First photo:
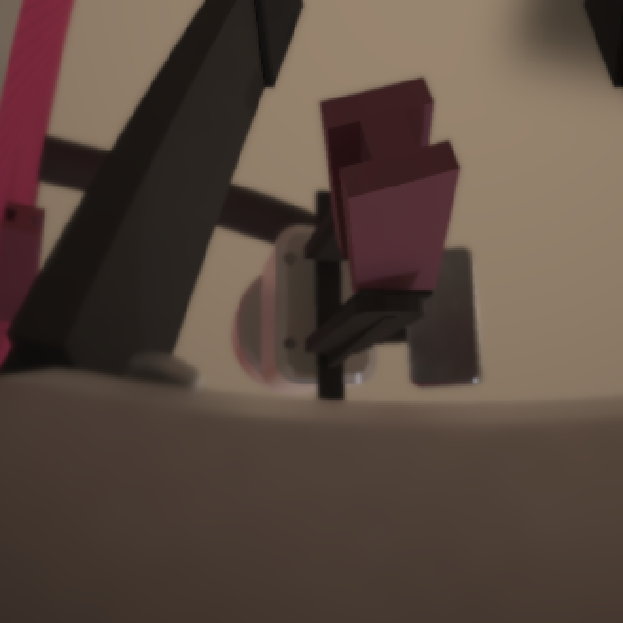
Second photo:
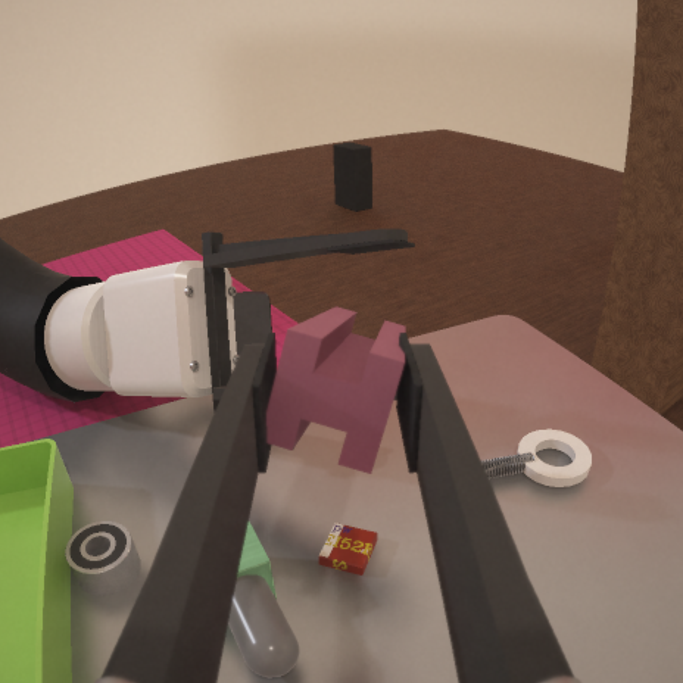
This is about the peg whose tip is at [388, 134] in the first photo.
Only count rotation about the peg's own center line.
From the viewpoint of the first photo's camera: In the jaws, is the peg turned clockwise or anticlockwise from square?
Anticlockwise
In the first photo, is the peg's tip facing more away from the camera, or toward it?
Toward
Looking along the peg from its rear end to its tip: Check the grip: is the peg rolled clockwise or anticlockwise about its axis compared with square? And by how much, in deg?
15° clockwise
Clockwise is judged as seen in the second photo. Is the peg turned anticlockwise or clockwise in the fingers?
Clockwise
